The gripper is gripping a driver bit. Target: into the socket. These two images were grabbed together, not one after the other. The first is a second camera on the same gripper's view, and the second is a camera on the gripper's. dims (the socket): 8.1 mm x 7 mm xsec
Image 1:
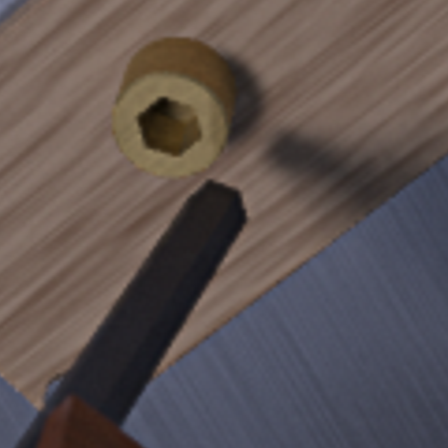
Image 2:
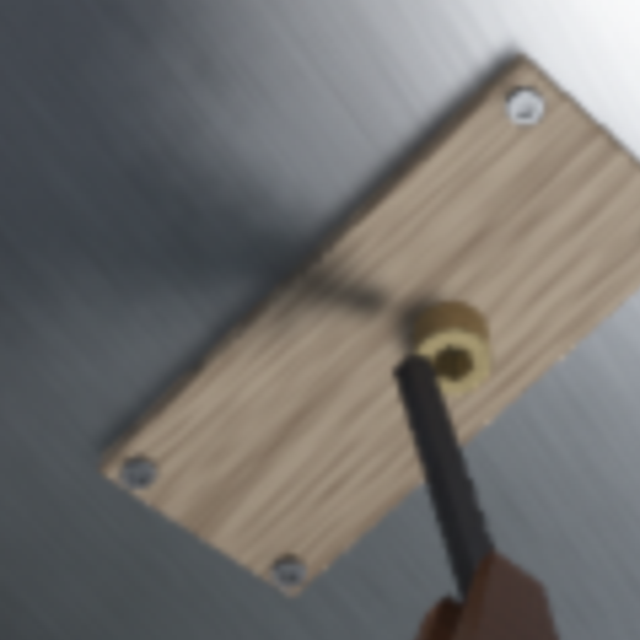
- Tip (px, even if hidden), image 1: [219, 207]
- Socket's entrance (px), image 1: [169, 127]
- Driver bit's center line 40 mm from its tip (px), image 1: [99, 389]
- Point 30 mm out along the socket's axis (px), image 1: [133, 268]
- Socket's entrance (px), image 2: [452, 363]
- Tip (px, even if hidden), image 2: [413, 369]
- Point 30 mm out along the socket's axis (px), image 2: [459, 472]
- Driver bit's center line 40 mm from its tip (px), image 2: [468, 541]
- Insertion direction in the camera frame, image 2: [-0.12, -0.40, 0.91]
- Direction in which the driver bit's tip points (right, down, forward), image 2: [-0.29, -0.46, 0.84]
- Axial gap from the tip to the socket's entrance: 8.5 mm
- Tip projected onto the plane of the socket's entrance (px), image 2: [412, 341]
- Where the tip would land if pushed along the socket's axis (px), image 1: [226, 169]

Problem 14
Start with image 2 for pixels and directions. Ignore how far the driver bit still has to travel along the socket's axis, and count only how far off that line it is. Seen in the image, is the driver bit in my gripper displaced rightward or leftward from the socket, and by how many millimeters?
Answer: Leftward, 6.7 mm

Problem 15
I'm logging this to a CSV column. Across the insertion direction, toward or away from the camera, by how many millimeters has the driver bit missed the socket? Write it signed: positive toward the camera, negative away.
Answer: 5.0

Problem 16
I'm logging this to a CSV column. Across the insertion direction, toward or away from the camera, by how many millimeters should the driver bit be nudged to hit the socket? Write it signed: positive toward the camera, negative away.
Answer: -5.0

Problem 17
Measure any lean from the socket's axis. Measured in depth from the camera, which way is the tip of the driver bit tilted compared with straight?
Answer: Toward the camera

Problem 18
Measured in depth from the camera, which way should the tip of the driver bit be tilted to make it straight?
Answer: Away from the camera

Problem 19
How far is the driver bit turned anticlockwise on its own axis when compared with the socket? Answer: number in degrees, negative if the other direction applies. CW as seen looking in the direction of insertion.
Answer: 4

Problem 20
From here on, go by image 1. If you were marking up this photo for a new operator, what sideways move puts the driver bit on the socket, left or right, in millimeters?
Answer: Left, 7.5 mm

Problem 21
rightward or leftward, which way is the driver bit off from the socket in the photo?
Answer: rightward

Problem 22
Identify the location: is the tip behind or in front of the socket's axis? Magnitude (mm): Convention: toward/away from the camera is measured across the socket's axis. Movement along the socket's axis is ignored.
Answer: Behind, 3.7 mm

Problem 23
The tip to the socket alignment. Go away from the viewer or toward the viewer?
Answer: Toward
